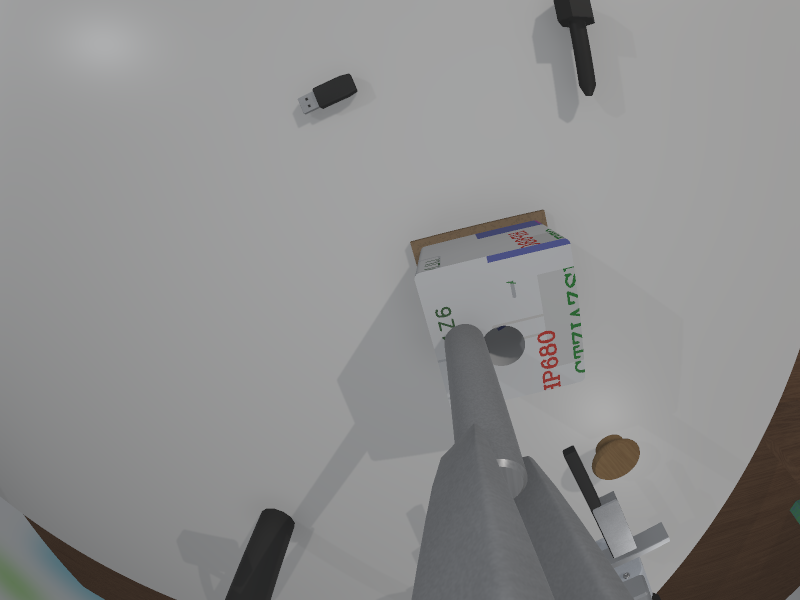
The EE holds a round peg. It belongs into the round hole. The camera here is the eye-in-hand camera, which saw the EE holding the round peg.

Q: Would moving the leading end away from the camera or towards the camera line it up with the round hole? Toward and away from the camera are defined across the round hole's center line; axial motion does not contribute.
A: Away
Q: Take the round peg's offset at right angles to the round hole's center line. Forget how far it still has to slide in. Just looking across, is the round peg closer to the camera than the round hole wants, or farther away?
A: closer
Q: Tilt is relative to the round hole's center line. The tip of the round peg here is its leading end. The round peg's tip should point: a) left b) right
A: b
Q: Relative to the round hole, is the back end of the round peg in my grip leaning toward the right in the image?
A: Yes
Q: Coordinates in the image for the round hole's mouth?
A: (503, 346)
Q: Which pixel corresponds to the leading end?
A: (464, 341)
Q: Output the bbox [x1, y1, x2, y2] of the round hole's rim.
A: [481, 325, 525, 365]
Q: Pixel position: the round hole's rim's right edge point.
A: (524, 341)
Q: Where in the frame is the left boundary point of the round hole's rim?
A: (481, 351)
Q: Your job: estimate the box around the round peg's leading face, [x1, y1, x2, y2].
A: [447, 325, 480, 356]
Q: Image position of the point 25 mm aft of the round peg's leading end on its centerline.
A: (469, 363)
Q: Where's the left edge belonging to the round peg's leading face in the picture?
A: (447, 345)
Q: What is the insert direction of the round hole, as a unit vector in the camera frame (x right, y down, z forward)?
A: [0.09, -0.35, 0.93]
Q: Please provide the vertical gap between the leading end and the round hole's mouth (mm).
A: 1
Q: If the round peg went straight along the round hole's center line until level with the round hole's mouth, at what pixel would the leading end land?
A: (463, 340)
